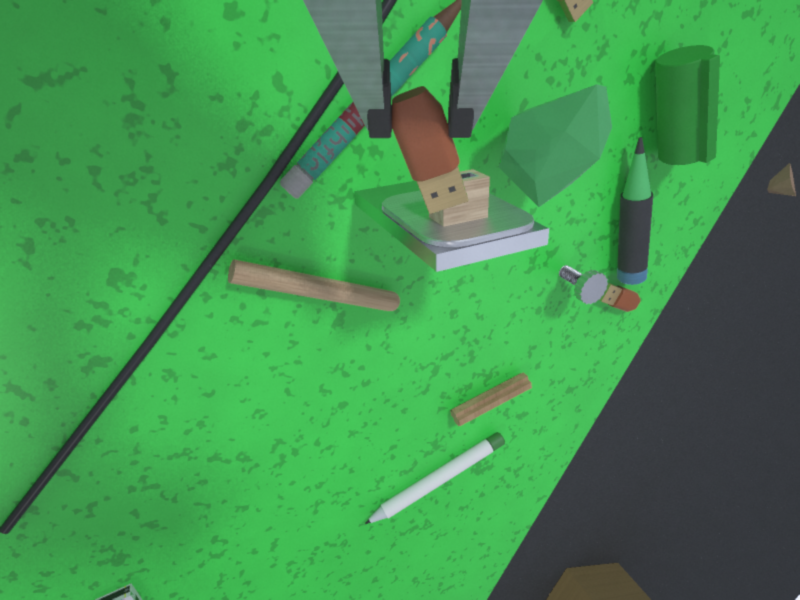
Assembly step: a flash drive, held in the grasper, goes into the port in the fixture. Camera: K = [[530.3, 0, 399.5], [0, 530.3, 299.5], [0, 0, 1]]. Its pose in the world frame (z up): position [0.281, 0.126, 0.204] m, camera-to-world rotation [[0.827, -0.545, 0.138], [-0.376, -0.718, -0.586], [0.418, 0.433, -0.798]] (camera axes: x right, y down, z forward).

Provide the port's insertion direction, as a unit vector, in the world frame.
[-0.38, -0.93, 0.00]
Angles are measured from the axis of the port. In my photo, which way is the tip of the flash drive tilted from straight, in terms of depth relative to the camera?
Away from the camera
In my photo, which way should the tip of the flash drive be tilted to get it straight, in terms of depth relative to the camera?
Toward the camera
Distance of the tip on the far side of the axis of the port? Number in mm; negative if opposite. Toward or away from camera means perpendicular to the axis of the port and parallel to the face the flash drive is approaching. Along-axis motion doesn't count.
-38.5
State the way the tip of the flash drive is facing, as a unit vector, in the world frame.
[-0.01, -1.00, -0.05]
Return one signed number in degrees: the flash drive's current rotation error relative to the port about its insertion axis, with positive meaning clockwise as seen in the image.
26
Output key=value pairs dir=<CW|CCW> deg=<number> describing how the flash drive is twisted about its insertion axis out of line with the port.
dir=CW deg=26
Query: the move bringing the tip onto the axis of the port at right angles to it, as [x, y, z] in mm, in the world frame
[20.5, -8.3, -31.7]
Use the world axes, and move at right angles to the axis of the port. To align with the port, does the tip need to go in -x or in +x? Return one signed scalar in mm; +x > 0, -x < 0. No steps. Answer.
20.5
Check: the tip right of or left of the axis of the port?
Left
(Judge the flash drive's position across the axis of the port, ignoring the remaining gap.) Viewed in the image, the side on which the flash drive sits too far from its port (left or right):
Left
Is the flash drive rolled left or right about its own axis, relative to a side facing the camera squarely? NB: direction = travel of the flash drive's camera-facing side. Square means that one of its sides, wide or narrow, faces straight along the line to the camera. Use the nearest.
Left
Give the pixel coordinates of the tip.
x=448, y=204
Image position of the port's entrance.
x=458, y=176
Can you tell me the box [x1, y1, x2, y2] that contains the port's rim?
[440, 172, 477, 181]
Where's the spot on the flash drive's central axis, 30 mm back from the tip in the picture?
x=414, y=110
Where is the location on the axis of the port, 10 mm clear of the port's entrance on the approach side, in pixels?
x=459, y=148
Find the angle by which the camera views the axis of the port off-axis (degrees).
73°
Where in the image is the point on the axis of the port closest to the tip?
x=459, y=168
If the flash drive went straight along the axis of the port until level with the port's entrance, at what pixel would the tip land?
x=448, y=214
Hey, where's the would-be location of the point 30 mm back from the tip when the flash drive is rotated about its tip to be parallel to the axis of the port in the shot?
x=449, y=96
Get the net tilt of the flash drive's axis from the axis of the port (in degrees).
22°
